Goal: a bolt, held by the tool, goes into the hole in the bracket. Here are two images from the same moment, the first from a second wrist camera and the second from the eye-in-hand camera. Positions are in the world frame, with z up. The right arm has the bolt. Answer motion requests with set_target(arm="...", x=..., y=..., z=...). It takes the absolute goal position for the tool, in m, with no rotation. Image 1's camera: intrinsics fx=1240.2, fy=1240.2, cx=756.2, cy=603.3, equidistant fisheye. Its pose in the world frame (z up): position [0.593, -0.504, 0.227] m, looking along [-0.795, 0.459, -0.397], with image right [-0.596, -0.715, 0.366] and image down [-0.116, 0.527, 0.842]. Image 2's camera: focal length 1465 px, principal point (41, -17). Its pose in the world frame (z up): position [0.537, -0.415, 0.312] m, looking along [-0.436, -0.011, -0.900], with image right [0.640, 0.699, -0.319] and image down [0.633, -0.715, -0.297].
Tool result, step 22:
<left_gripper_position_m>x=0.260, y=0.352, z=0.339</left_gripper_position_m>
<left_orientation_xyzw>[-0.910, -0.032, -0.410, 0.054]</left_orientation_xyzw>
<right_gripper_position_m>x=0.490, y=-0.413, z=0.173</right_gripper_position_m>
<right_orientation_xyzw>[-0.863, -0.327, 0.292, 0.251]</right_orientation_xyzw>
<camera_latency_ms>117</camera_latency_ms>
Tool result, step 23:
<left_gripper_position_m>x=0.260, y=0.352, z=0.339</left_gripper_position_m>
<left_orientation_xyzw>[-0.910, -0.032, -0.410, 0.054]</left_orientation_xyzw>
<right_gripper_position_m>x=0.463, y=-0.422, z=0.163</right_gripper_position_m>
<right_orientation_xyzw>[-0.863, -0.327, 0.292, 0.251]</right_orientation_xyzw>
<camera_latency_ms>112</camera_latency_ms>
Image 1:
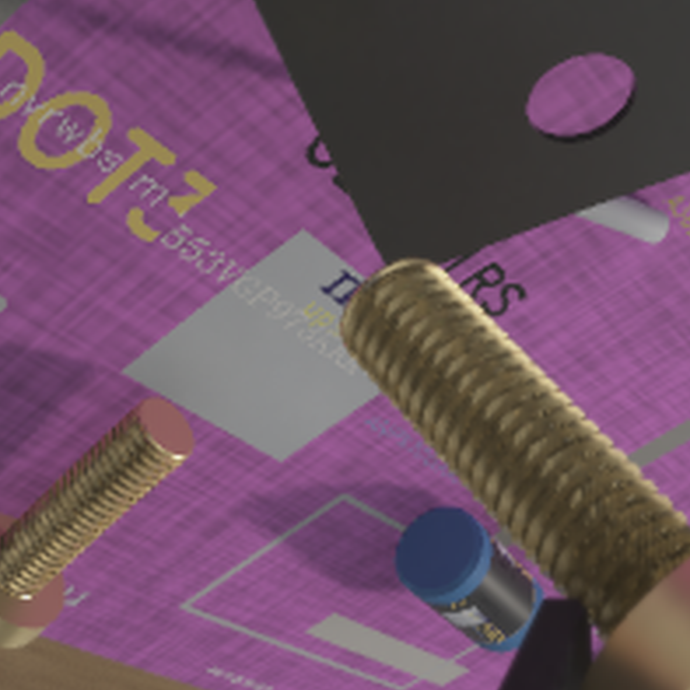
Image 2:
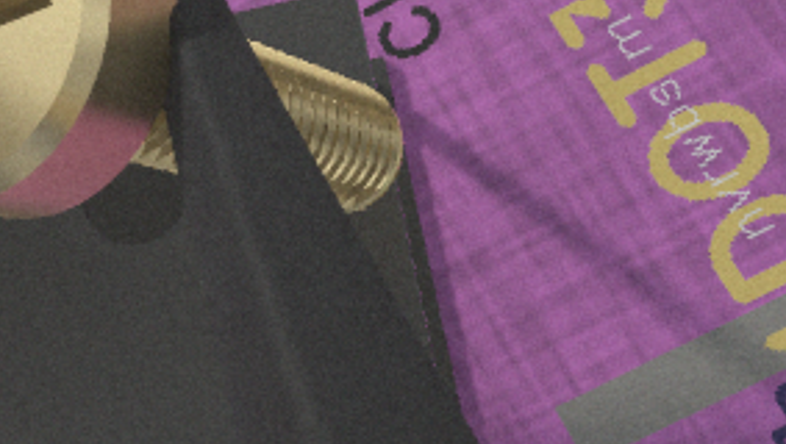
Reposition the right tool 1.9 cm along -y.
set_target(arm="right", x=0.463, y=-0.441, z=0.163)
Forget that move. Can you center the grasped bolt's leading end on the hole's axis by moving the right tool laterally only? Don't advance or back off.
set_target(arm="right", x=0.431, y=-0.452, z=0.163)
